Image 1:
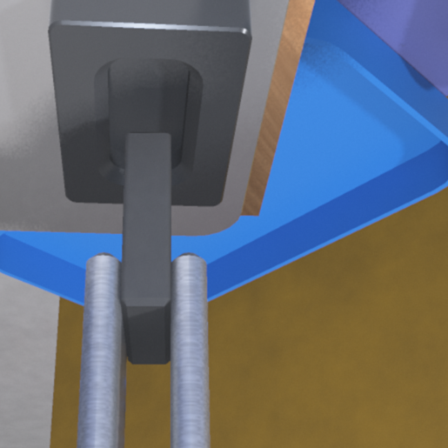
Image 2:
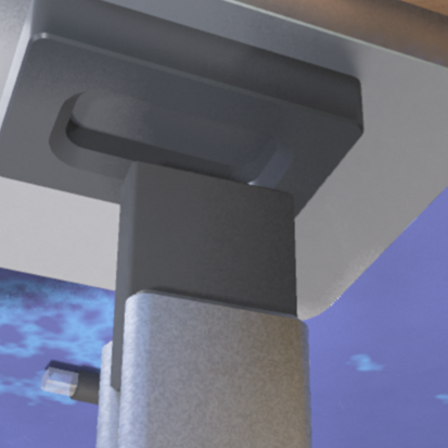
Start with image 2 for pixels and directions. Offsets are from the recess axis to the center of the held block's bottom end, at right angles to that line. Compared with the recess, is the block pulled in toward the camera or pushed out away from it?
Pushed out
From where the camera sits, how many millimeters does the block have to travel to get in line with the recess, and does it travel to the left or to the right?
4.8 mm, to the left
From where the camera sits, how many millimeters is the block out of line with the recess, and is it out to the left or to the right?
4.8 mm, to the right
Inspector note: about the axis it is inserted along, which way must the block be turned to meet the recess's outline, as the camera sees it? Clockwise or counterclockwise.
clockwise
